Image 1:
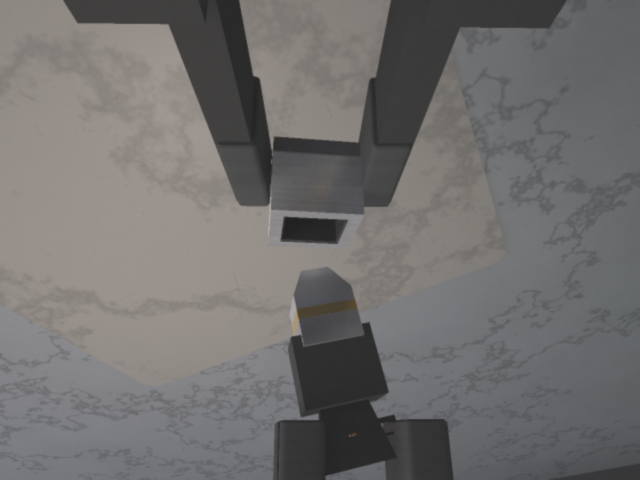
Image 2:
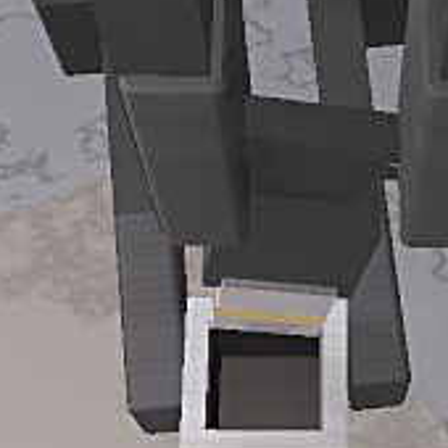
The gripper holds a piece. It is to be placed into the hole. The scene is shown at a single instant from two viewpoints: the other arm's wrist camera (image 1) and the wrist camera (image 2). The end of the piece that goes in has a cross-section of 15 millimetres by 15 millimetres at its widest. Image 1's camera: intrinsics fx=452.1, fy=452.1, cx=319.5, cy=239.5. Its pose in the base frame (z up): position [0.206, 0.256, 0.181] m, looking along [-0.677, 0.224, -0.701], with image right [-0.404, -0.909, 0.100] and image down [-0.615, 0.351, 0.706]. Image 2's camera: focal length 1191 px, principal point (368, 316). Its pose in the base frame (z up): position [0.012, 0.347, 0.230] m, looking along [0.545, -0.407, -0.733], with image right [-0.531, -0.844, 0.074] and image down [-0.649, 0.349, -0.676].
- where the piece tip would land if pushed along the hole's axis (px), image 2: (262, 340)
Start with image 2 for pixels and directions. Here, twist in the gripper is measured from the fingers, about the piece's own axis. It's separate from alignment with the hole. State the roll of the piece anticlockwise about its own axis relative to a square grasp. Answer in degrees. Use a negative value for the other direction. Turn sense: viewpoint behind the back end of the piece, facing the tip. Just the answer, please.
1
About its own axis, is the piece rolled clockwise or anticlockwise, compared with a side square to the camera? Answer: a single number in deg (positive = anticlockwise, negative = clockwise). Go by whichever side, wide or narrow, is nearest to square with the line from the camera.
17
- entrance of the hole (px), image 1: (312, 231)
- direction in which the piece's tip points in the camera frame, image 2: [-0.24, 0.42, 0.88]
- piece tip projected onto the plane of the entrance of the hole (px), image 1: (312, 223)
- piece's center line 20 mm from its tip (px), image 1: (329, 345)
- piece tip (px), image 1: (313, 274)
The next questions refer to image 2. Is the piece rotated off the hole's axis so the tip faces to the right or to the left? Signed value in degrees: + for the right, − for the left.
-12
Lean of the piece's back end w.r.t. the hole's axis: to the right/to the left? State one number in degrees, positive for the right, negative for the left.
12
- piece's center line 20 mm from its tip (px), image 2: (280, 242)
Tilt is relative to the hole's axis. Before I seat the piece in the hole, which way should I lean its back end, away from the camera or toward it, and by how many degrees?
Toward the camera, by 3 degrees.
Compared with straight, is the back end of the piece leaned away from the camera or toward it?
Away from the camera
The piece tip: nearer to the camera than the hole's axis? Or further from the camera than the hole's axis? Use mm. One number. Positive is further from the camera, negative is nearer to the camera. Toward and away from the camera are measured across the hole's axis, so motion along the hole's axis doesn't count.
5.6
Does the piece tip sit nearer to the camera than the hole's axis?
no
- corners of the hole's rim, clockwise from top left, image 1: (285, 217), (346, 220), (336, 243), (282, 241)
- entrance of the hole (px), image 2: (265, 374)
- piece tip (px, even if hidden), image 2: (257, 306)
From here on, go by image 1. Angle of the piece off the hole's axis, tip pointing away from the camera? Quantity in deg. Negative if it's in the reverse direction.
4
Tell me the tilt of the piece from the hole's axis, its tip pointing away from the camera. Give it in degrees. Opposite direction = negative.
4
